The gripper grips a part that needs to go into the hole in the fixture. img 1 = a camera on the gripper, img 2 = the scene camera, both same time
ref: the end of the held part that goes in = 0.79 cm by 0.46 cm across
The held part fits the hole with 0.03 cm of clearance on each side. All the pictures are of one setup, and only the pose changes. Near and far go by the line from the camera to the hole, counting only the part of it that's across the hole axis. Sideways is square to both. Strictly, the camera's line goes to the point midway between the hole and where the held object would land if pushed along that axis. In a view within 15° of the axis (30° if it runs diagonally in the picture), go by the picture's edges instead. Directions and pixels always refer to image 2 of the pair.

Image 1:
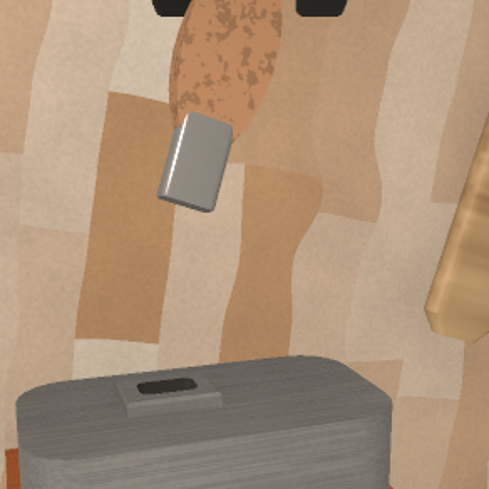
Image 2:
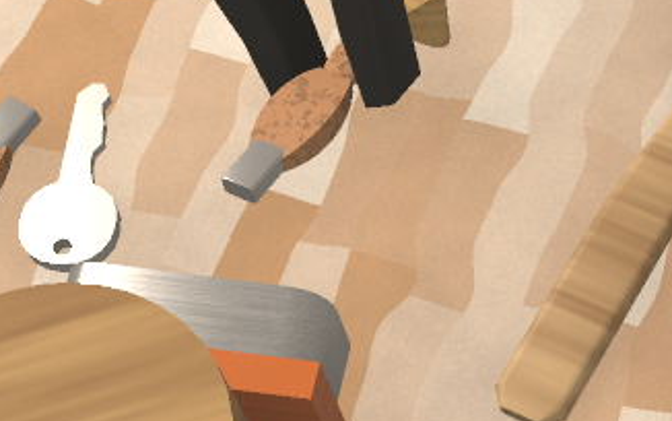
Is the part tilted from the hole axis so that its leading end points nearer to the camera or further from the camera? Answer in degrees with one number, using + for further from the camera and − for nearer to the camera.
-3
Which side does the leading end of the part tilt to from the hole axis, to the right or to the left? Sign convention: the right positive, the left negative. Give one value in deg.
-22
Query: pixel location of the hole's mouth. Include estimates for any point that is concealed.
(191, 302)
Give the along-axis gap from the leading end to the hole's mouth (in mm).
26.3 mm

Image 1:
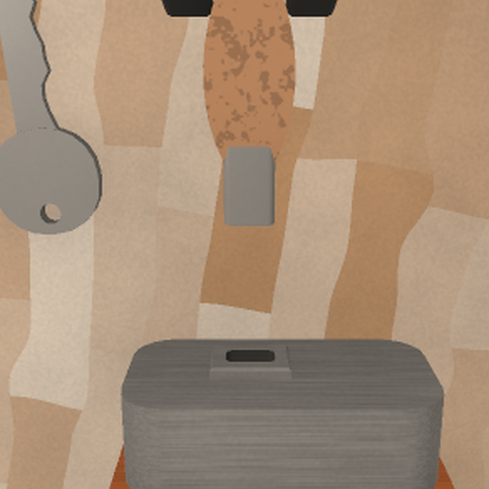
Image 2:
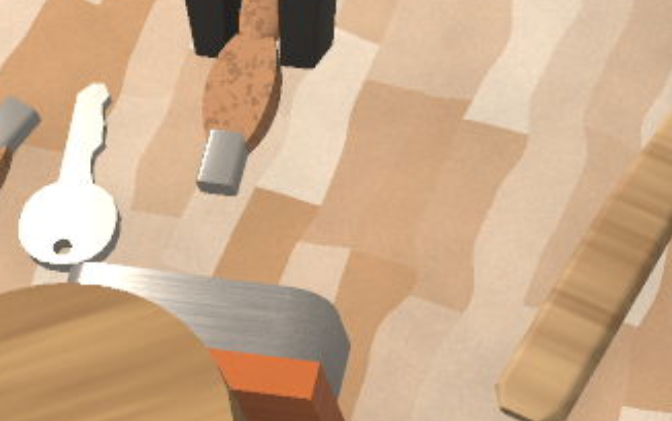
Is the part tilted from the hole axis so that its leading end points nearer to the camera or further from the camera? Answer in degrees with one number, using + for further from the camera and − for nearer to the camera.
0
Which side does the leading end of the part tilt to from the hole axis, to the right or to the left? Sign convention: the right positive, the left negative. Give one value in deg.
0
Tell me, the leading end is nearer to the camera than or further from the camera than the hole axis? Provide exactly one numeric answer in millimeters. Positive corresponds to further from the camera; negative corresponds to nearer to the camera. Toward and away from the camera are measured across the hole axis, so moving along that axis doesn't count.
-2.9
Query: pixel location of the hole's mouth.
(191, 302)
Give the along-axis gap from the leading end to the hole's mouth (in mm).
24.3 mm

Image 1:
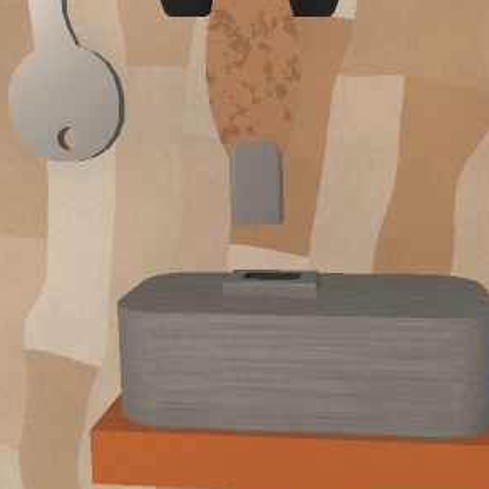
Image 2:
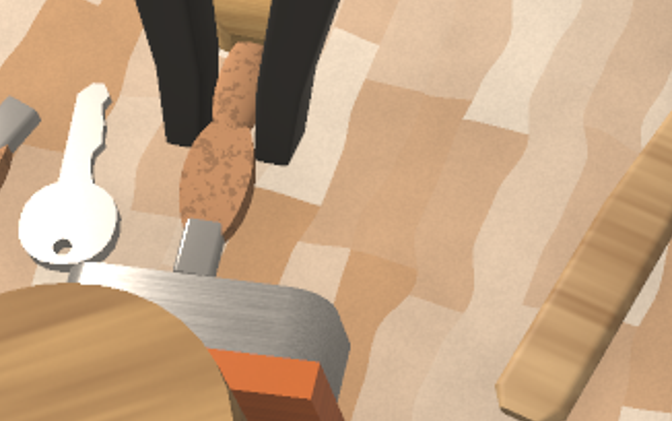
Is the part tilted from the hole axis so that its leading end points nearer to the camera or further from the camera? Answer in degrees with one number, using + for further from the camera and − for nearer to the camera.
-2
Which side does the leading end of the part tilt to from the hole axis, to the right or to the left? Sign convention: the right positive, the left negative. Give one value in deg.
1
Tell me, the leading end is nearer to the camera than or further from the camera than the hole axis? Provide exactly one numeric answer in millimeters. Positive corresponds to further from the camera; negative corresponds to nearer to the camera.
4.6
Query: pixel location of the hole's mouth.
(191, 302)
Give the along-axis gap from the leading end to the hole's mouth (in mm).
7.3 mm

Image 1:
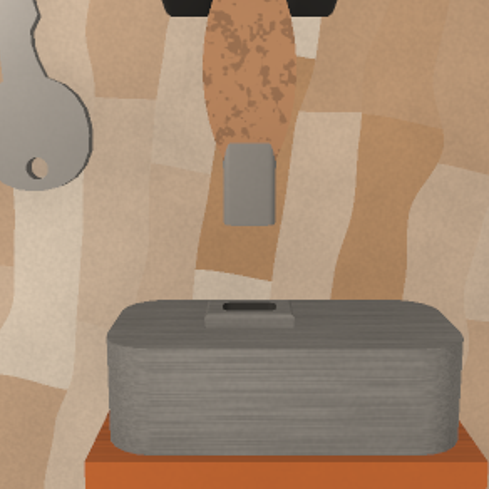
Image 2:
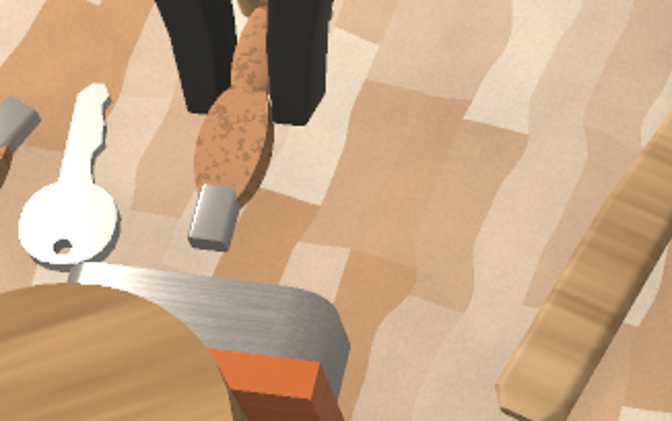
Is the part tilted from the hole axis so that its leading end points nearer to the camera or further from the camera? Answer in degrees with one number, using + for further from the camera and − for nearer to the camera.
0
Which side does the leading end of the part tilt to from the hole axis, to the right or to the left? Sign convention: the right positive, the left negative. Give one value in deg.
0
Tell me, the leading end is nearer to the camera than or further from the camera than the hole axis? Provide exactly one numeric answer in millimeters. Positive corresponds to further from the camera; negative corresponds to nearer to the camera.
0.0
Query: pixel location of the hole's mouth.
(191, 302)
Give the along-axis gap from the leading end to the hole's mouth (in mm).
13.2 mm
